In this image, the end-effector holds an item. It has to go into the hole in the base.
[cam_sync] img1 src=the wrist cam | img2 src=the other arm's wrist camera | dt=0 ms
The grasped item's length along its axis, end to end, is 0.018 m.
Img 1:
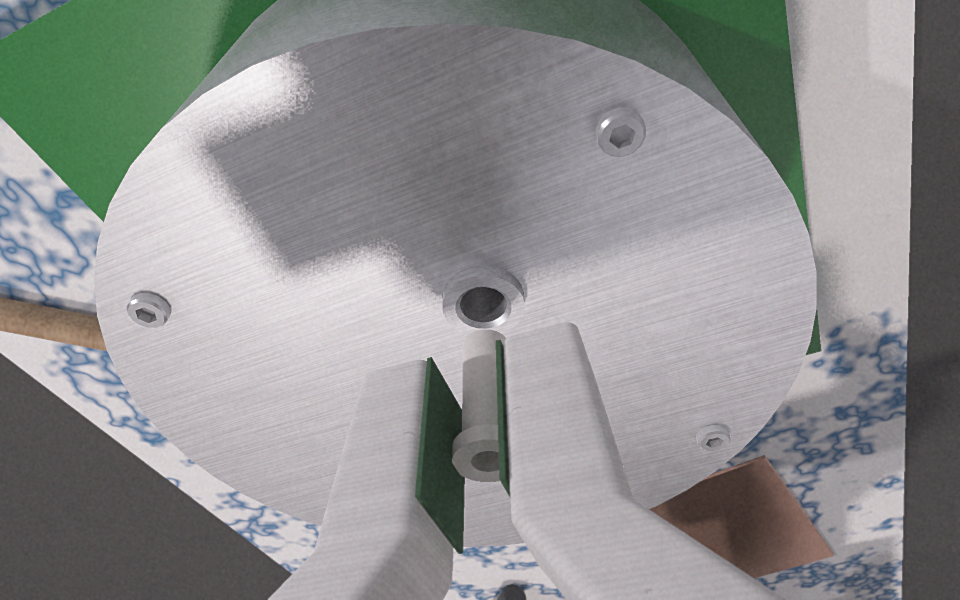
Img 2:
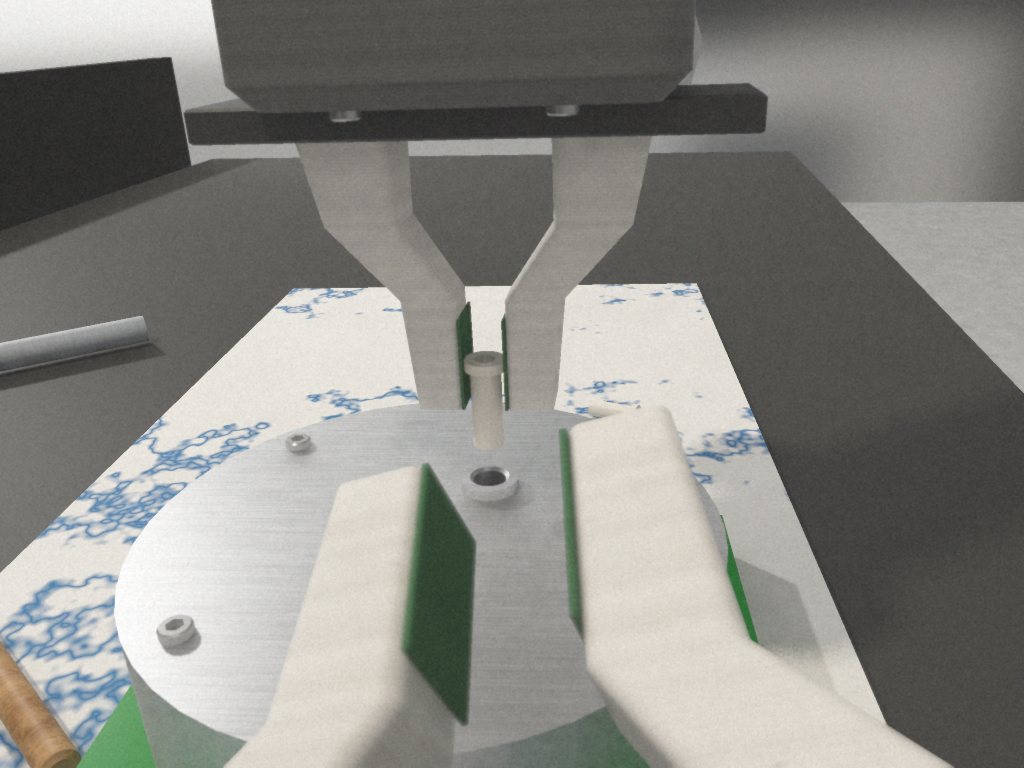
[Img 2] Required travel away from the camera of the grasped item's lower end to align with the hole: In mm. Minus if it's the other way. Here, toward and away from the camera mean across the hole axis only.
0
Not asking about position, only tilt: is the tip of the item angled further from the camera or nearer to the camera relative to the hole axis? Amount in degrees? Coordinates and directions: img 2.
1° further
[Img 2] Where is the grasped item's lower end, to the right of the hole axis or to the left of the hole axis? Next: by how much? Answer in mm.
0 mm
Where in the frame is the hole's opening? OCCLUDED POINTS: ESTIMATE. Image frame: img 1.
(483, 308)
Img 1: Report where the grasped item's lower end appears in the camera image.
(485, 345)
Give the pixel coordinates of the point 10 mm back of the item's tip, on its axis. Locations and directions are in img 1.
(487, 403)
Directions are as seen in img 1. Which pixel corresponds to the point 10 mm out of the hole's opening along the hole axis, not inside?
(484, 358)
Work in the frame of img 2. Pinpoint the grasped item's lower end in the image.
(488, 442)
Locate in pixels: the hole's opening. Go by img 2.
(489, 476)
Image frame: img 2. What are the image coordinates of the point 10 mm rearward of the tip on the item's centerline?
(486, 397)
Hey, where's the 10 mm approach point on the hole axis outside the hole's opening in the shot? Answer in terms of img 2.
(487, 432)
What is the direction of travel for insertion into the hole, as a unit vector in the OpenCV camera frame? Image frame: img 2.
[0.04, 0.92, 0.40]
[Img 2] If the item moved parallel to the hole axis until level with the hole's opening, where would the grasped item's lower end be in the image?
(490, 476)
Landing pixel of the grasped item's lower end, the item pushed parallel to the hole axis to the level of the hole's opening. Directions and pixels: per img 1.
(484, 307)
